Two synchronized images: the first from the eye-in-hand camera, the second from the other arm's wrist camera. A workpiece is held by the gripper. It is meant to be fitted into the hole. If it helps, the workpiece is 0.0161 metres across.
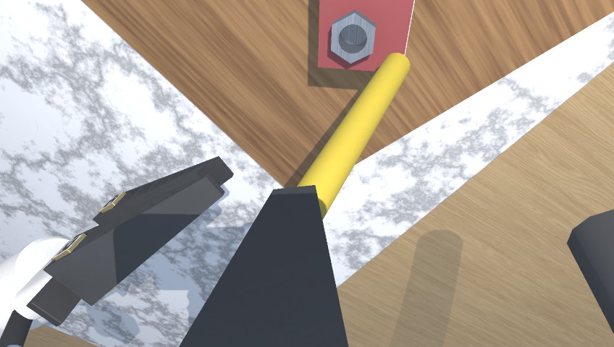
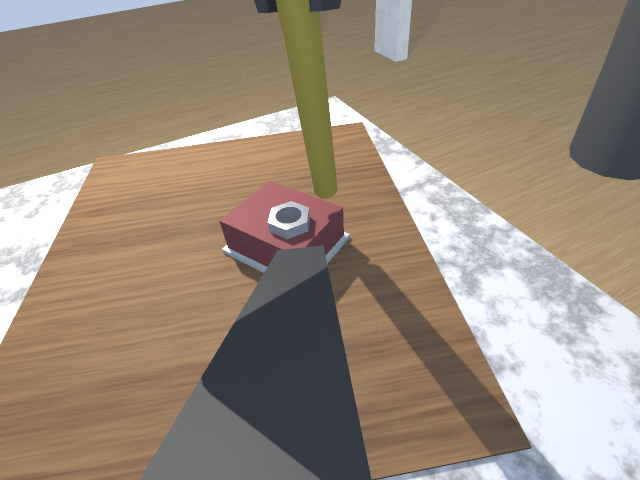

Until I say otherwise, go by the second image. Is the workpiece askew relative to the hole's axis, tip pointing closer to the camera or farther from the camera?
Farther
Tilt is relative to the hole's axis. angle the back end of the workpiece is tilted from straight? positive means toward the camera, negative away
+19.0°
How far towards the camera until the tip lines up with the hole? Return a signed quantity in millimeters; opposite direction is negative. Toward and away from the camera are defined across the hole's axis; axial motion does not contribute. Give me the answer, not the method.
14.5
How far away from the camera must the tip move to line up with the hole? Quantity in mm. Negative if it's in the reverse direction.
-14.5
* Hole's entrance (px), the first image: x=352, y=39
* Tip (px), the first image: x=396, y=65
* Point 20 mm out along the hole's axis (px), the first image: x=350, y=50
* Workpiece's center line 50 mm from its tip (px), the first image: x=367, y=111
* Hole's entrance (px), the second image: x=288, y=215
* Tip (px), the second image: x=325, y=188
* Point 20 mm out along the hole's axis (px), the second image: x=284, y=190
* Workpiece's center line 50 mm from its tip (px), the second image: x=317, y=137
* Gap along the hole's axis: 7.3 mm
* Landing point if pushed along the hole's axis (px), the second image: x=326, y=197
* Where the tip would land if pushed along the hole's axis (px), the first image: x=396, y=61
